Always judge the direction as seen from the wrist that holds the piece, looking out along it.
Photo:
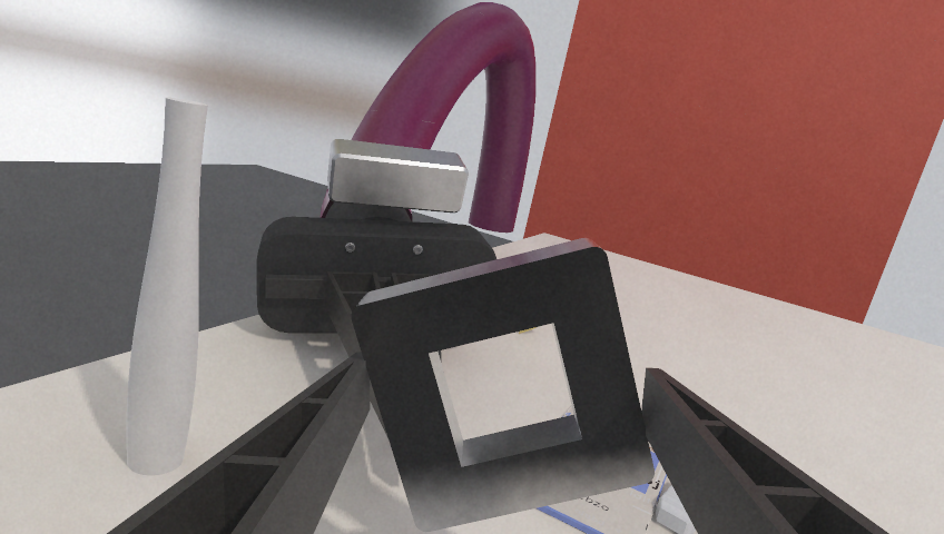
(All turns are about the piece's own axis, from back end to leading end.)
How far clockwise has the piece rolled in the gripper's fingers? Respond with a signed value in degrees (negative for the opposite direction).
-17
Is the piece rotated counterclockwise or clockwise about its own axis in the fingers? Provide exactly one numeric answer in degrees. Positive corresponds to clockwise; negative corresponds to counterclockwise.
-17
